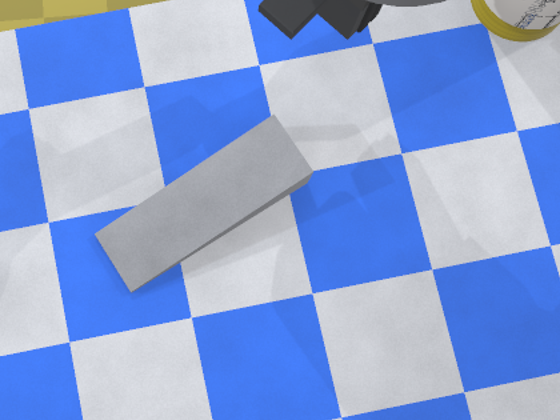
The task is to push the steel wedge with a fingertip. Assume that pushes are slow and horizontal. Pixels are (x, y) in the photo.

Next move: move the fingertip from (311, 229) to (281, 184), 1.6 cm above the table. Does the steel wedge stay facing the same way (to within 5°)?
No
